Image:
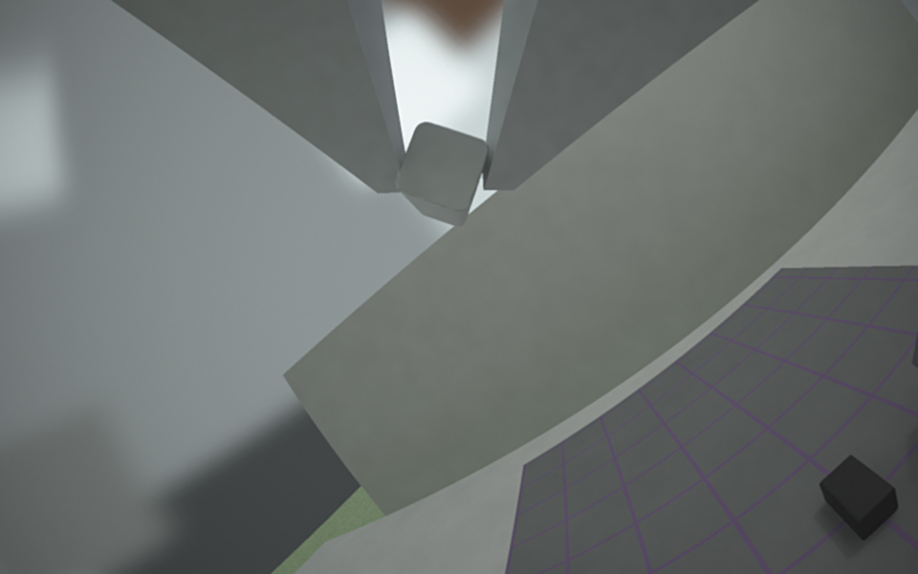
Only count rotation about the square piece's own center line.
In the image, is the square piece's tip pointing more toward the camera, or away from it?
away

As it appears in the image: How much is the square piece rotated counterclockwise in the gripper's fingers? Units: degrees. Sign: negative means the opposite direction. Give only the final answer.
-21

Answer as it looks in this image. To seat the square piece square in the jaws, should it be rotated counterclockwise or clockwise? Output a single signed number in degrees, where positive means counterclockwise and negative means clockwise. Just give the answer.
21

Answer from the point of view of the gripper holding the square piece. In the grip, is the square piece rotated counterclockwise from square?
no

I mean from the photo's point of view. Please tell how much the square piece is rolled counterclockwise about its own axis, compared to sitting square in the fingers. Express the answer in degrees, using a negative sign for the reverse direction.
-21
